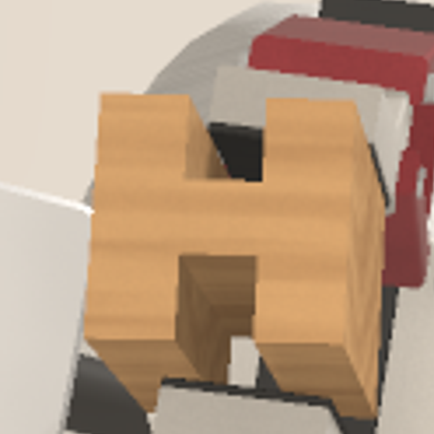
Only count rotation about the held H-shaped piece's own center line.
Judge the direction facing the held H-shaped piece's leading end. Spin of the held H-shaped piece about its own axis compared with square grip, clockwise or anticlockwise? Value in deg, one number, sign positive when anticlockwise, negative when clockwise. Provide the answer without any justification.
6
